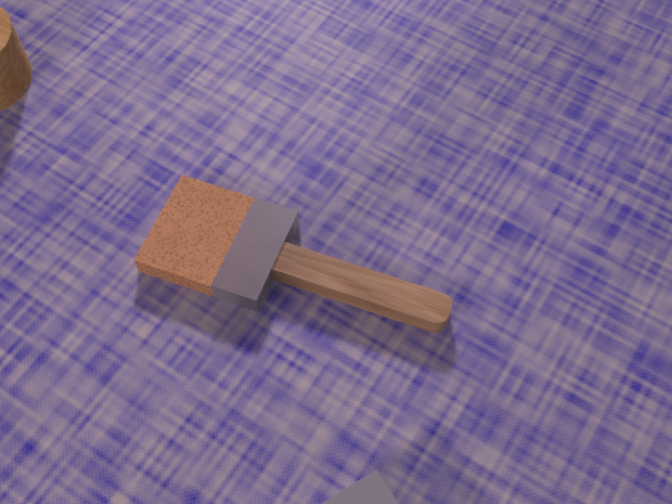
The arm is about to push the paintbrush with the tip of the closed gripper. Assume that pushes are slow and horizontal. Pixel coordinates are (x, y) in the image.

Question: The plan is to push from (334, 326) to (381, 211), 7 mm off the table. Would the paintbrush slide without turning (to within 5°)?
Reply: No.
